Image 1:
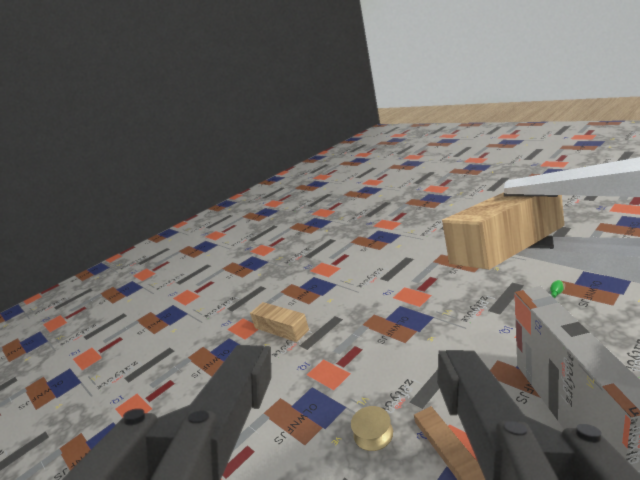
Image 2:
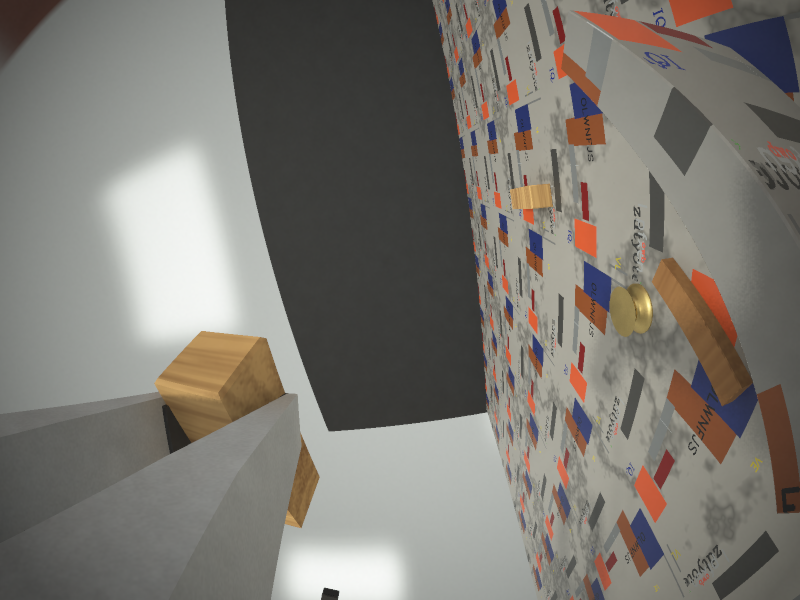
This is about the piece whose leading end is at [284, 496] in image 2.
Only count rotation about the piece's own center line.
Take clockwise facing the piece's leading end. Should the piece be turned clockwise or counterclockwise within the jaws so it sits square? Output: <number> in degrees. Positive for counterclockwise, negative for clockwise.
-8
